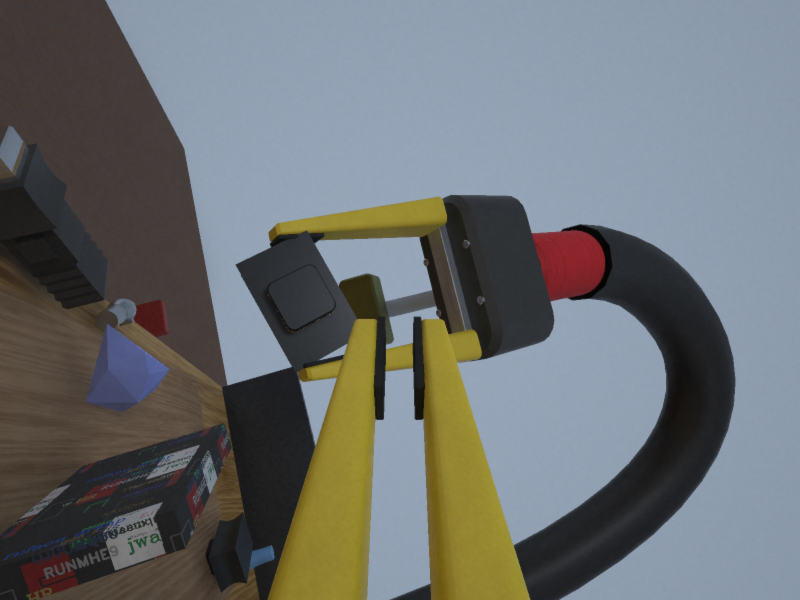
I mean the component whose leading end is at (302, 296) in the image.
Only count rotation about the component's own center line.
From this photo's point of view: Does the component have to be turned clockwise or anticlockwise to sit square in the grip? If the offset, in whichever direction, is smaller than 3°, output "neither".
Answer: Clockwise

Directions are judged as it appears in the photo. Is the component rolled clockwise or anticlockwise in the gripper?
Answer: Anticlockwise

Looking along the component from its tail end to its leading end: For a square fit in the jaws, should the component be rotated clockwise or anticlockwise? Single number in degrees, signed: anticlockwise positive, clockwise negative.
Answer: 17
